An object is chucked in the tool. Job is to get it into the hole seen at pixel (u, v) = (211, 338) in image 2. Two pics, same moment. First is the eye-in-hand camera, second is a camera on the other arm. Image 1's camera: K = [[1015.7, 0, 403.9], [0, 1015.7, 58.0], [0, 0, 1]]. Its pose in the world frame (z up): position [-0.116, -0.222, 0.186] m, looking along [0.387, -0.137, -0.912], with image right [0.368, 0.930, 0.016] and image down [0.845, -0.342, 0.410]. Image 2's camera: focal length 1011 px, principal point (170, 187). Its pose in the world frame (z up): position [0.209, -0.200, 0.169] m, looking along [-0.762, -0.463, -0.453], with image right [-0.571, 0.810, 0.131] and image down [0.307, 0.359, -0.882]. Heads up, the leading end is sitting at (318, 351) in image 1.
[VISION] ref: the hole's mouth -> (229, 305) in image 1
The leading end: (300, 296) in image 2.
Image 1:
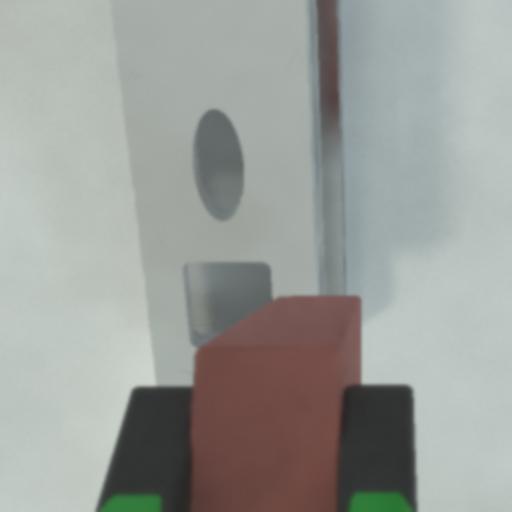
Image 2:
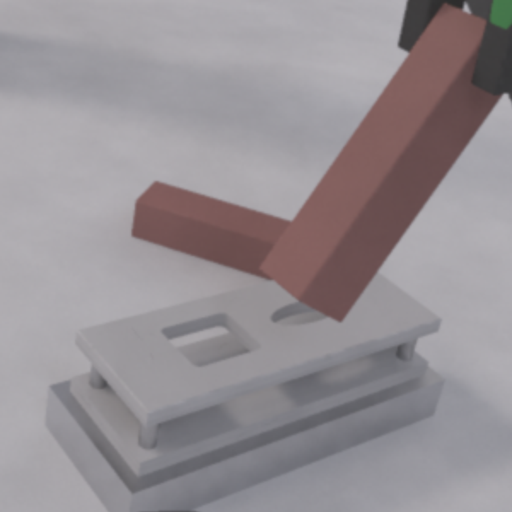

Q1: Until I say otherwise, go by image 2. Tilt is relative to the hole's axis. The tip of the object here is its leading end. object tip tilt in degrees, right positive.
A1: -23

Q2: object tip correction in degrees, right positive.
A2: 23

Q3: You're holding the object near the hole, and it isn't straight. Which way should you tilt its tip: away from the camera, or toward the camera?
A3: away

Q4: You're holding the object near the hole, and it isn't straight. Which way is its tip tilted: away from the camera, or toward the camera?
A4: toward

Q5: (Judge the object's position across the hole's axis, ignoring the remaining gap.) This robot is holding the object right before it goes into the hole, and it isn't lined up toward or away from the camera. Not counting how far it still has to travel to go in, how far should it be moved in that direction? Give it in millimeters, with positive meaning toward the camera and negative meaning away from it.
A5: -9 mm

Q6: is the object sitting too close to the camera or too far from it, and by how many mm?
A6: too close to the camera, 9 mm

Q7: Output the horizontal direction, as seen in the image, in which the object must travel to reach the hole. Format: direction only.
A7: left

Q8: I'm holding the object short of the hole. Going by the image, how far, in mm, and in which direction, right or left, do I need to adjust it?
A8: 21 mm, left
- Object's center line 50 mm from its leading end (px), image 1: (292, 395)
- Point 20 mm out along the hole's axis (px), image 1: (215, 369)
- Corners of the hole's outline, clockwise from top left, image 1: (181, 262), (270, 261), (275, 347), (190, 348)
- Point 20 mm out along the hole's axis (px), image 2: (222, 278)
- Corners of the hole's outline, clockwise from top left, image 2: (158, 329), (224, 311), (264, 347), (195, 368)
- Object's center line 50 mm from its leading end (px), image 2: (413, 135)
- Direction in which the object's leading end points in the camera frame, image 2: [-0.56, 0.82, 0.08]
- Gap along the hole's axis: 25 mm
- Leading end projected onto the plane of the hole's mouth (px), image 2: (282, 374)
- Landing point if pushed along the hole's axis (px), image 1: (325, 272)
